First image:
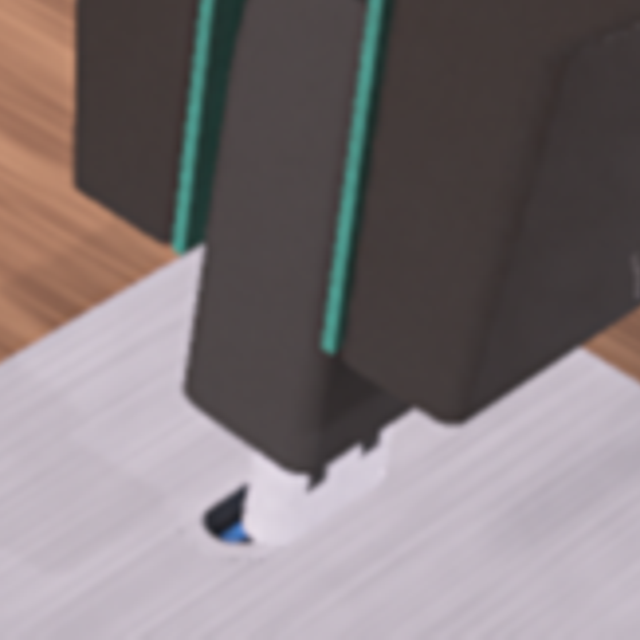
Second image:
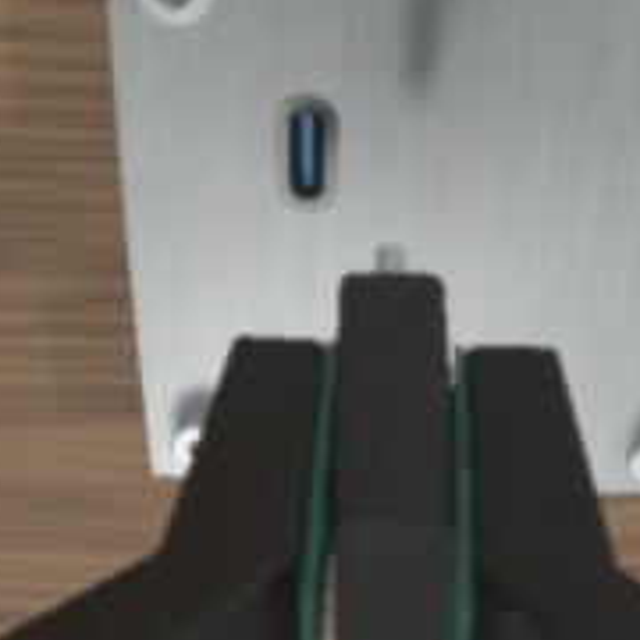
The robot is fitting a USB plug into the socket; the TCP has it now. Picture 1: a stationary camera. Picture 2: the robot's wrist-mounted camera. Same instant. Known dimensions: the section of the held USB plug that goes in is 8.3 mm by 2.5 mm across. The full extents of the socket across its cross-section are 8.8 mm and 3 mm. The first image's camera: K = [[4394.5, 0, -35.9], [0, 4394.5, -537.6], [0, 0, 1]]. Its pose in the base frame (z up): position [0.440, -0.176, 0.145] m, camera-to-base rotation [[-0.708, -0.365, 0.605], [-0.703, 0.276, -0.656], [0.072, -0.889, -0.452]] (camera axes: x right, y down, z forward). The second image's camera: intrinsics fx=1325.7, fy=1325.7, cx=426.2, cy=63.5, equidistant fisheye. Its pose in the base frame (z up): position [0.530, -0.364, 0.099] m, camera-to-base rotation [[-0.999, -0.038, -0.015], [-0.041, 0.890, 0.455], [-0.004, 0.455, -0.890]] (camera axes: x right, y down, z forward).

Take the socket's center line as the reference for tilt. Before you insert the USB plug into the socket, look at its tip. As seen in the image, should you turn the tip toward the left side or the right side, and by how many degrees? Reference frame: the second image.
The right side, 2 degrees
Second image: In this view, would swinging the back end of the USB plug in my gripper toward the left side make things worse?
No
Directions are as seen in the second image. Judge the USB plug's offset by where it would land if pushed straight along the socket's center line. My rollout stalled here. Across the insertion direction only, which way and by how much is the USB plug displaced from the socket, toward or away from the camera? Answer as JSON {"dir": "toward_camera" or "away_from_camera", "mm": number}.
{"dir": "away_from_camera", "mm": 6.2}
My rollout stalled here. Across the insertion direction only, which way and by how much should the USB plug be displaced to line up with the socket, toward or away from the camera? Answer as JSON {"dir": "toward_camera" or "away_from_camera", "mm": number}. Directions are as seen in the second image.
{"dir": "toward_camera", "mm": 6.2}
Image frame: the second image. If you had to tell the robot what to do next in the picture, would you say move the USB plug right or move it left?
I'd say move it left.
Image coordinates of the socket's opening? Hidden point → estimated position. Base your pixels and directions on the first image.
(274, 497)
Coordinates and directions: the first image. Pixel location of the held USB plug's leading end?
(313, 502)
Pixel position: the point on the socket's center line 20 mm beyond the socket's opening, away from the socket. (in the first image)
(320, 152)
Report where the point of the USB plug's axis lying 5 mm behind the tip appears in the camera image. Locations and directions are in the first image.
(328, 415)
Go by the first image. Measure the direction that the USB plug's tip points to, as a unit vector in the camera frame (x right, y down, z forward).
[-0.10, 0.88, 0.47]
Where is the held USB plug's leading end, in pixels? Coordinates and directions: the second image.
(389, 284)
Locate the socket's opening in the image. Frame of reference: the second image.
(306, 154)
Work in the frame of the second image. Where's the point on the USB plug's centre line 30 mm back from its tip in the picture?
(392, 577)
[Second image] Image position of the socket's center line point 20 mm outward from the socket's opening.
(283, 306)
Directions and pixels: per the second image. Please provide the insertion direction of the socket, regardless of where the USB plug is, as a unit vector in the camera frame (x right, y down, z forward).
[0.00, -0.46, 0.89]
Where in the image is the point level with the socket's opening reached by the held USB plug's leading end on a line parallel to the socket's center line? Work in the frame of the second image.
(392, 227)
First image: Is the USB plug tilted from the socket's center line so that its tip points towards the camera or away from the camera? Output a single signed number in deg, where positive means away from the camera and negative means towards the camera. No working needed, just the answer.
1
